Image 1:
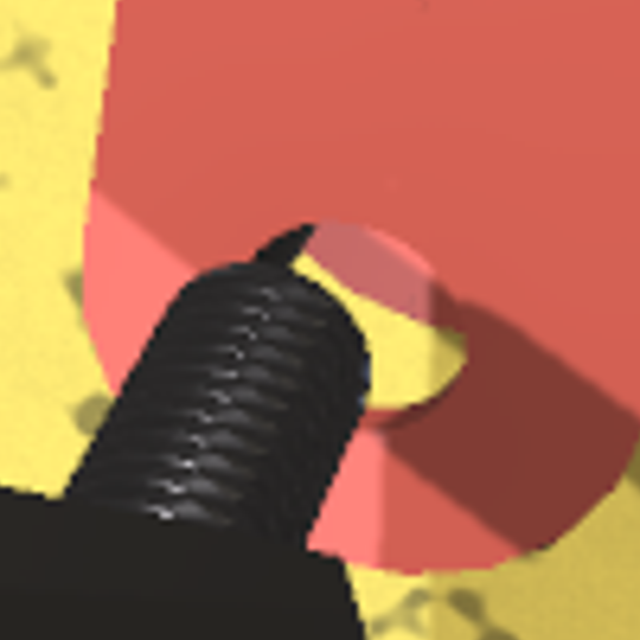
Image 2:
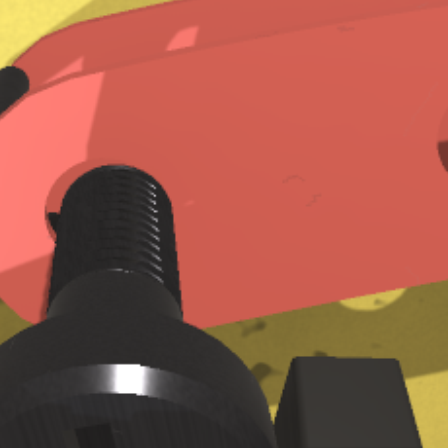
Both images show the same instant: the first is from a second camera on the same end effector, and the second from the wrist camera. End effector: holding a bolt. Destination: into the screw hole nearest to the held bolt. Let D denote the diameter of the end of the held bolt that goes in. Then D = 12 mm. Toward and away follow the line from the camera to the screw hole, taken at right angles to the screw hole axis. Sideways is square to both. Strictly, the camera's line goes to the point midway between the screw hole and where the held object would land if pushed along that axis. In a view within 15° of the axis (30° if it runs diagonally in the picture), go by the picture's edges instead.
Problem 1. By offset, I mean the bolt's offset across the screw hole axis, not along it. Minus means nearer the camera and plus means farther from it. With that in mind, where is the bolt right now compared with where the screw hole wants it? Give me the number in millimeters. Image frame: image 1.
-1.1 mm
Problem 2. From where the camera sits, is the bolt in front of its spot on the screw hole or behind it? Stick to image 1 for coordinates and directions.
in front
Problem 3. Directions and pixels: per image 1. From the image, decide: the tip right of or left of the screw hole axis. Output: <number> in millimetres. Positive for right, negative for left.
-3.1
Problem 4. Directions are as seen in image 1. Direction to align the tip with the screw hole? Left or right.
Right
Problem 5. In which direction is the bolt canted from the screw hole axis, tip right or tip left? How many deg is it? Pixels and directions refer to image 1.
Left, 2.4°
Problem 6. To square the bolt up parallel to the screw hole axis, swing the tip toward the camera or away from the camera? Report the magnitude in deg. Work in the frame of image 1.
Away, 1.0°
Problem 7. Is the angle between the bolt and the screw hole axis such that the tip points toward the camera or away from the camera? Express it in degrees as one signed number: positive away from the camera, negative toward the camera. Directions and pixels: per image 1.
-1.0
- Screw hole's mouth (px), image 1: [347, 328]
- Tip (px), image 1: [267, 353]
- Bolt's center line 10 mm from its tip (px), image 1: [214, 460]
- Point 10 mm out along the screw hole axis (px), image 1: [296, 421]
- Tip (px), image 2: [116, 214]
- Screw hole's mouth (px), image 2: [103, 213]
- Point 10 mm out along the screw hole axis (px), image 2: [104, 250]
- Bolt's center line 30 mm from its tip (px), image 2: [113, 377]
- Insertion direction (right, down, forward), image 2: [-0.01, -0.58, 0.81]
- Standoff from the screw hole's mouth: 7.6 mm
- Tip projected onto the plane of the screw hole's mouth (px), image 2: [115, 188]
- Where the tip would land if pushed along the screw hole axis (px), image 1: [307, 285]
